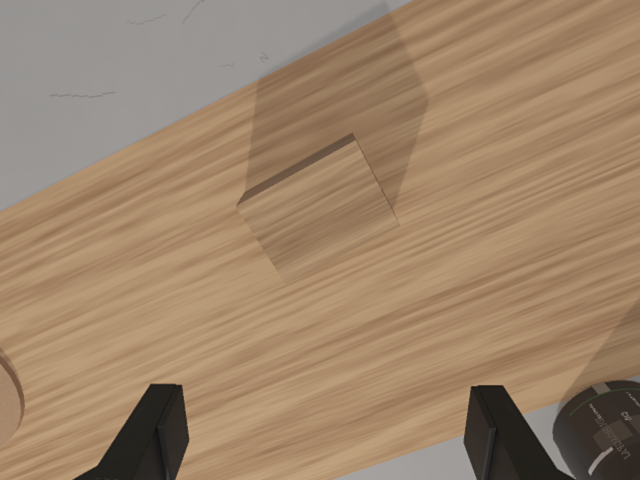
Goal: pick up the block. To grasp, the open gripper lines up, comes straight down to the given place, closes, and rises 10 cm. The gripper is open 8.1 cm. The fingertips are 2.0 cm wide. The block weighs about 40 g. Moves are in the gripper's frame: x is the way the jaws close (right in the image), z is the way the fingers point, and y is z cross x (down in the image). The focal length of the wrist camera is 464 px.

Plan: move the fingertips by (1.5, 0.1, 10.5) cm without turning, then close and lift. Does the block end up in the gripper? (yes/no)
no
